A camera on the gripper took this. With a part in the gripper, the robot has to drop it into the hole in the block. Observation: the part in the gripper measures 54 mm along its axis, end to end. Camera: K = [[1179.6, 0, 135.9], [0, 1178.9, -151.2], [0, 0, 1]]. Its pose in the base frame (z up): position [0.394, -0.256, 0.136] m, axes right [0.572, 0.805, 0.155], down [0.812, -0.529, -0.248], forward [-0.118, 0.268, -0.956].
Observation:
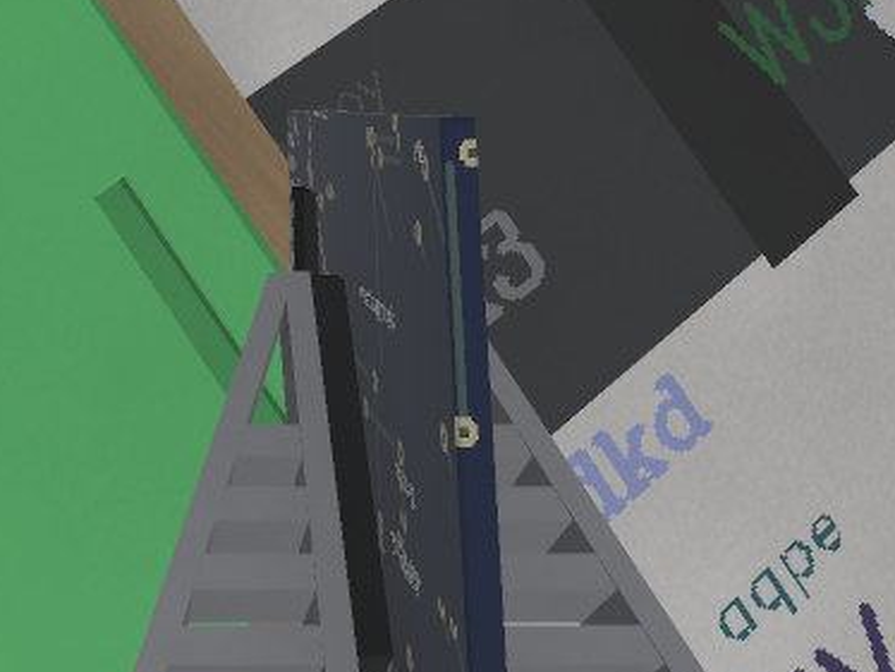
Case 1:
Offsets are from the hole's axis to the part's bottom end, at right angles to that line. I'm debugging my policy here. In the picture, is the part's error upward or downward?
Upward

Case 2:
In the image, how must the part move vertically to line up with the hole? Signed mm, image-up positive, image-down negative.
-4.7 mm

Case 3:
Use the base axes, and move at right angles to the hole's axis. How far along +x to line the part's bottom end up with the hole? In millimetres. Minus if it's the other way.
+1.2

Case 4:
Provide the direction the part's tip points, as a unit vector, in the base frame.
[0.06, 0.15, -0.99]

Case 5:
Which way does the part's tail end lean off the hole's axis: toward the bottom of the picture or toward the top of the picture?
Down

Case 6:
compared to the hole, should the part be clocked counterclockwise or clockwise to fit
counterclockwise

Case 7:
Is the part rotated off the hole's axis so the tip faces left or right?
Right

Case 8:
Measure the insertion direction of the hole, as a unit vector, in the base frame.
[0.00, 0.00, -1.00]

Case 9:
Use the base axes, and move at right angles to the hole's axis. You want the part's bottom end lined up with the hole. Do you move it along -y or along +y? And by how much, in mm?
6.4 mm -y

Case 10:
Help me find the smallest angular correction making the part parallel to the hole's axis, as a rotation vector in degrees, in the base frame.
[-9, 3, 0]
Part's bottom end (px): (301, 302)
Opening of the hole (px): (209, 333)
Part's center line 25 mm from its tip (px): (353, 365)
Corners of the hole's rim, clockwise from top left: (96, 196), (124, 176), (325, 473), (298, 497)
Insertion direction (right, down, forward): [-0.16, 0.25, 0.96]
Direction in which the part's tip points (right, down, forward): [0.00, 0.21, 0.98]
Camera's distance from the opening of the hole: 12.6 cm
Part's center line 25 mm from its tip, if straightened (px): (410, 347)
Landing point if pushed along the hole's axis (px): (252, 282)
